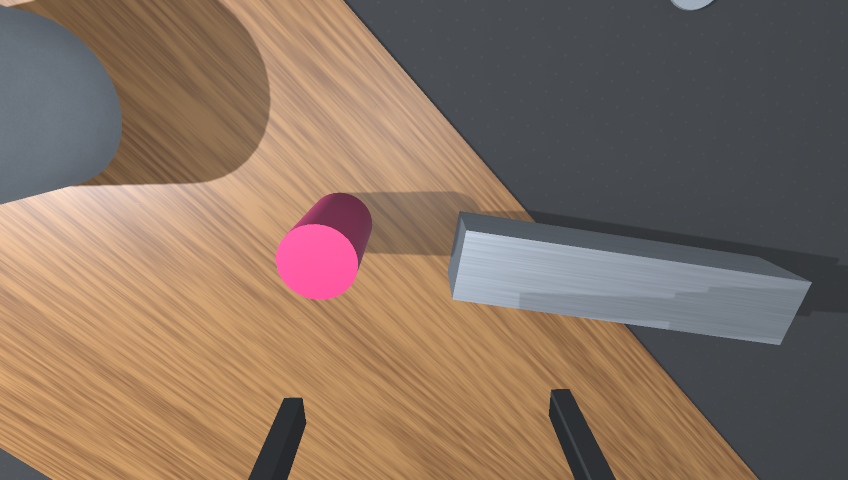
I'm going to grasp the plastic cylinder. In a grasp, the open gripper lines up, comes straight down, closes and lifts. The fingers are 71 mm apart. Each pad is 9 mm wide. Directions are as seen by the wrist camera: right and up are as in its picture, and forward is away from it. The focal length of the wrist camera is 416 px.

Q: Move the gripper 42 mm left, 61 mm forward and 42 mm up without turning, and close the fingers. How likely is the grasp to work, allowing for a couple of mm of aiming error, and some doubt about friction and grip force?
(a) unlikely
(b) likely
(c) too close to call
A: b

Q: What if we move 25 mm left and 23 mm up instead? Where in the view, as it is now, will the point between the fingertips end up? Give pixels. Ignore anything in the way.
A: (341, 326)

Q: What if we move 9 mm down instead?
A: (427, 436)

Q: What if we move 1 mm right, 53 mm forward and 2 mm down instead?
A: (428, 359)

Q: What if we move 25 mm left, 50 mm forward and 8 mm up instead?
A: (365, 338)

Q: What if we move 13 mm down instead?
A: (427, 448)

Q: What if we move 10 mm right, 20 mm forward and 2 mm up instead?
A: (455, 376)

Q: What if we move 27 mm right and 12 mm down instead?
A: (521, 447)
